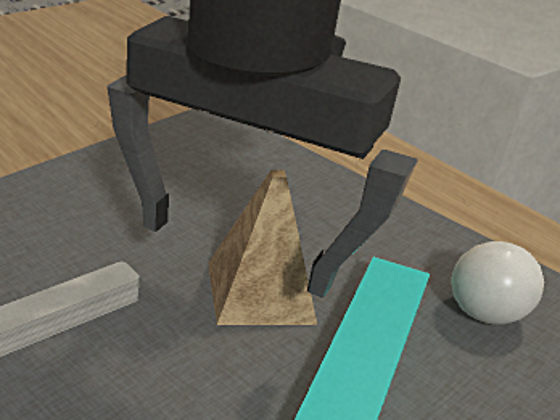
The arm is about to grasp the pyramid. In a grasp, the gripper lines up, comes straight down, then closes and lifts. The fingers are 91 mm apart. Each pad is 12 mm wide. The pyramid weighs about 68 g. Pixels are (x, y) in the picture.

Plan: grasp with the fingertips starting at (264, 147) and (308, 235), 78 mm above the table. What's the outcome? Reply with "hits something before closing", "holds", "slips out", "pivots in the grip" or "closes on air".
holds
